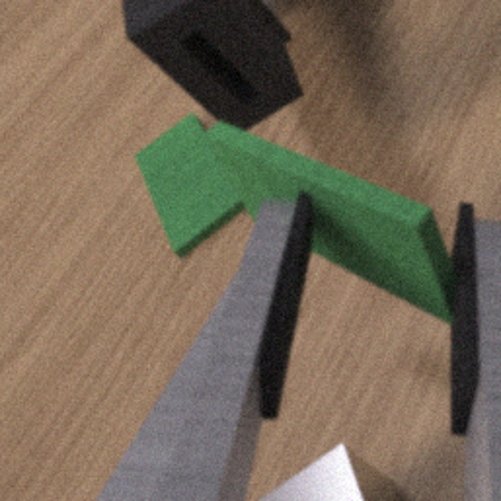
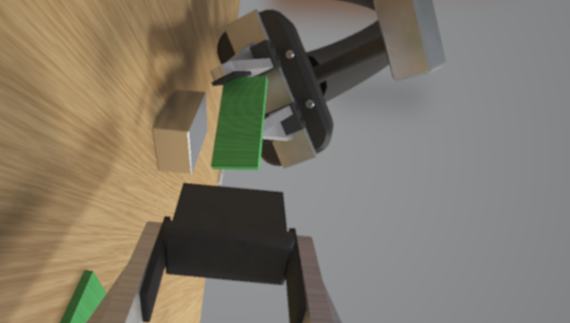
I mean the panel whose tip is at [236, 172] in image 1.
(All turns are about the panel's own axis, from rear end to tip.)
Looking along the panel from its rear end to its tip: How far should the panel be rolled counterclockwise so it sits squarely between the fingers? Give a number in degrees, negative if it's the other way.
-32
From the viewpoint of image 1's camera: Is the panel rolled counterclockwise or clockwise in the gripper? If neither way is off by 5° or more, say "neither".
counterclockwise
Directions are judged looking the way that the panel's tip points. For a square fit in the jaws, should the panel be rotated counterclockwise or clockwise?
clockwise
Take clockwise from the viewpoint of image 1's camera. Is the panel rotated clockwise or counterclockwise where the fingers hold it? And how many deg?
32° counterclockwise
